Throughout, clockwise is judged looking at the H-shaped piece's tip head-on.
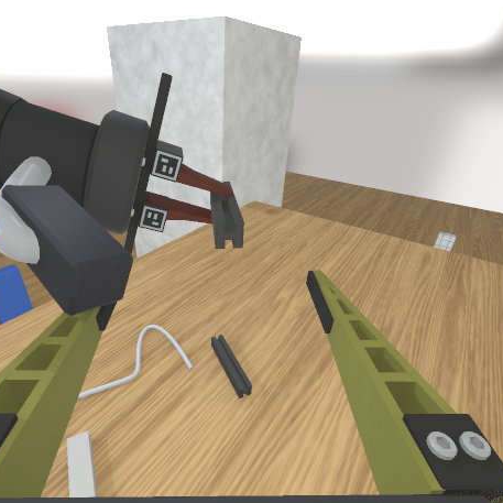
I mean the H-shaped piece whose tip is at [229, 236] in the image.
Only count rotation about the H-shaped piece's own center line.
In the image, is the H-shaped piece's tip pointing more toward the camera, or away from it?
toward
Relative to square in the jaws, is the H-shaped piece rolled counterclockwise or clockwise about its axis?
counterclockwise
